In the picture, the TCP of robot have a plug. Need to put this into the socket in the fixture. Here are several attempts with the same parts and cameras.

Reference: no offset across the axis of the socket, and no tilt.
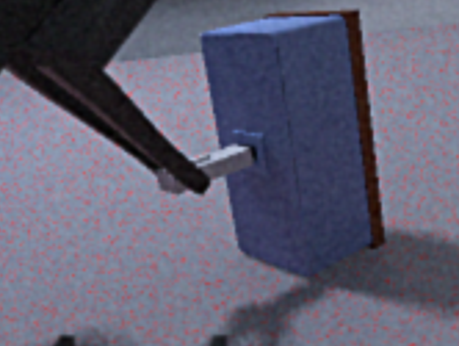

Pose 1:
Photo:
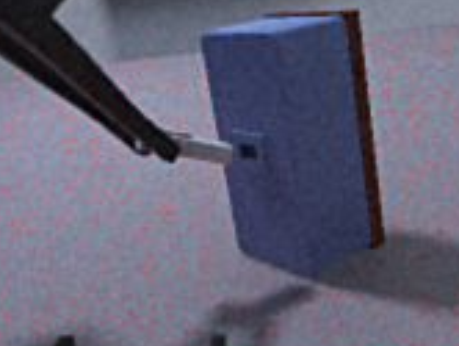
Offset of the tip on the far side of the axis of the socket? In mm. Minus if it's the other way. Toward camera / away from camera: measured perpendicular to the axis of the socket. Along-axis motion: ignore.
+2
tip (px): (229, 154)

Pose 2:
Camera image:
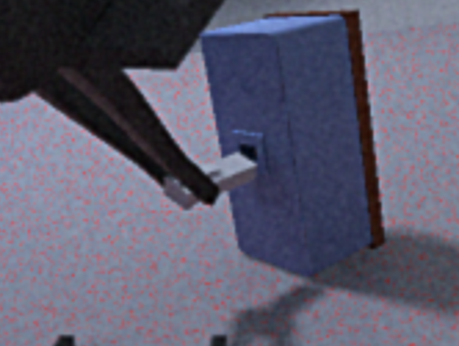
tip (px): (246, 165)
